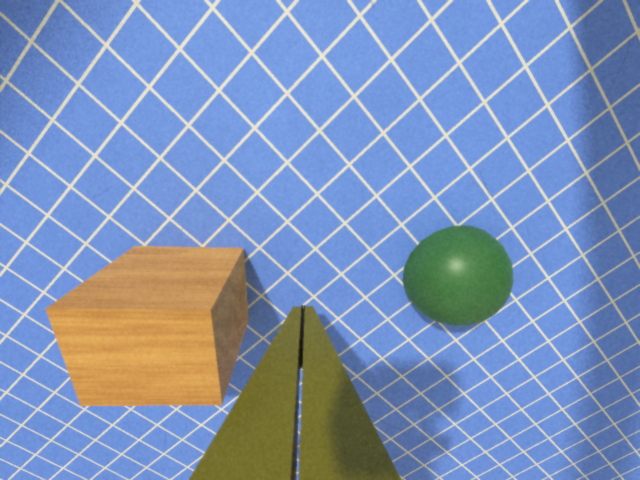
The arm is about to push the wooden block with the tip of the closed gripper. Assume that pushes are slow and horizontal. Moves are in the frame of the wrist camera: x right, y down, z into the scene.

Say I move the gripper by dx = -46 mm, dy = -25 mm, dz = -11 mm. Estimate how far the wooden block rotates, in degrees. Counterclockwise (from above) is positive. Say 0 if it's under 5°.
17

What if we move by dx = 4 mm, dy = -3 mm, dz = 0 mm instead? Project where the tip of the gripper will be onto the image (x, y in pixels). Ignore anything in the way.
(310, 308)
